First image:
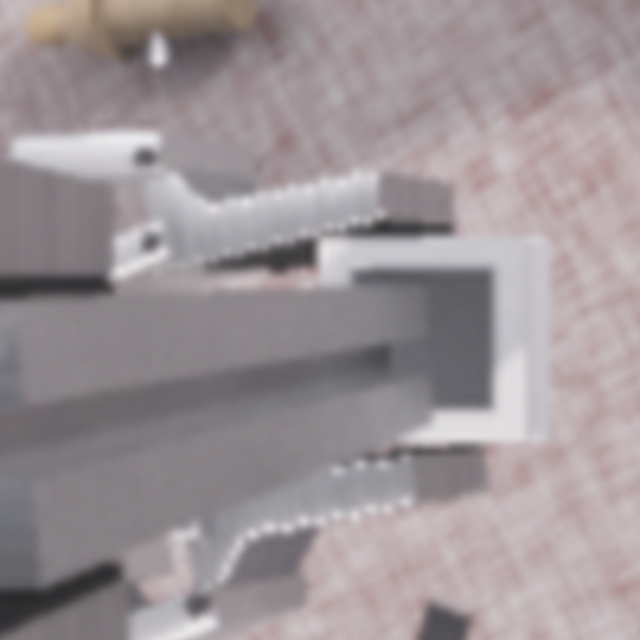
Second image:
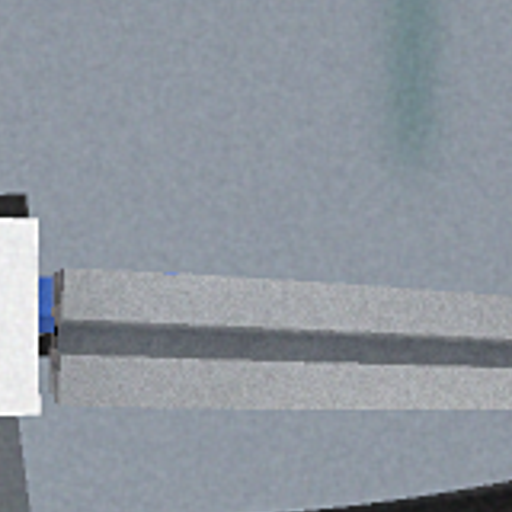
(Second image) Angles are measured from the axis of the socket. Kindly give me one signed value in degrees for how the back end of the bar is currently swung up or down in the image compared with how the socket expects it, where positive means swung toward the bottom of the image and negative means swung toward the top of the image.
+2°
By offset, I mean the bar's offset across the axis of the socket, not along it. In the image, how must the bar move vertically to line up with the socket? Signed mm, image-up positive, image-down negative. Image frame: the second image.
+2.4 mm
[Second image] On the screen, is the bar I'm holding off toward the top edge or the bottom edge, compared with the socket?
bottom
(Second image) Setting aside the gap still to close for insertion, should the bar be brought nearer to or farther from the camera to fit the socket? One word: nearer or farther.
farther
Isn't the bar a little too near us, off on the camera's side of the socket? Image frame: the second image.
Yes
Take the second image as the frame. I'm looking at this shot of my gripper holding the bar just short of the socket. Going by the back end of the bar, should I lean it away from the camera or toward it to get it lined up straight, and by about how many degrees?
Away from the camera, 5°
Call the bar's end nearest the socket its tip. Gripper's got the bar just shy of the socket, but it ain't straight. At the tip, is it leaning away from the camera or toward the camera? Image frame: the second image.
Away
